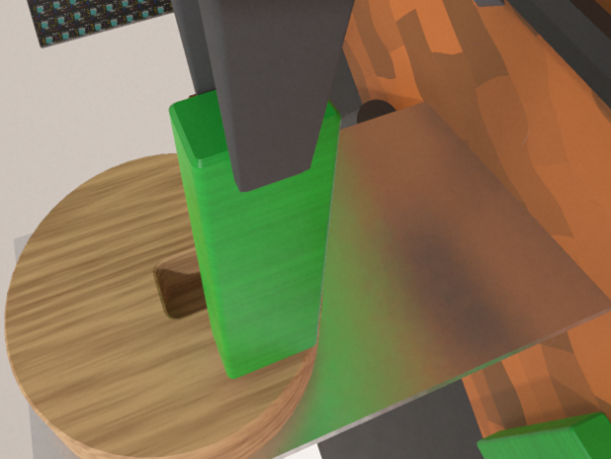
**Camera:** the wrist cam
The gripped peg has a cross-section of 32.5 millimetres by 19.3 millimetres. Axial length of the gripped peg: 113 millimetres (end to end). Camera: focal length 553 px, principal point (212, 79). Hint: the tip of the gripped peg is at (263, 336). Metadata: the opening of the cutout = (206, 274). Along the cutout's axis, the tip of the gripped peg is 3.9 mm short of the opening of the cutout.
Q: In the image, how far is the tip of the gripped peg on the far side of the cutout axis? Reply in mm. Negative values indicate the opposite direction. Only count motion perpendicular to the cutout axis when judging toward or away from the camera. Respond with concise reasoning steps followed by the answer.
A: Tip at (263, 336), cutout at (206, 274)
Gap along the axis ≈ 3.9 mm
Pushed straight in, it lands at (263, 340)
Its miss has a component of 72.9 px toward the camera
Scale that way ≈ 2.67 px/mm
Offset = 72.9 / 2.67 = 27.3 mm
=> -27.3
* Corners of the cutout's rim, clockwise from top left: (152, 264), (240, 233), (263, 285), (169, 321)
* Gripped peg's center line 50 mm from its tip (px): (260, 262)
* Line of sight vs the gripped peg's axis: 22 degrees
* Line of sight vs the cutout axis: 28 degrees
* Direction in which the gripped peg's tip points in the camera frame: [0.08, 0.73, 0.68]
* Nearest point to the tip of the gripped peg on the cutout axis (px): (205, 269)
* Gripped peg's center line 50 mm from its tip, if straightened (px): (259, 263)
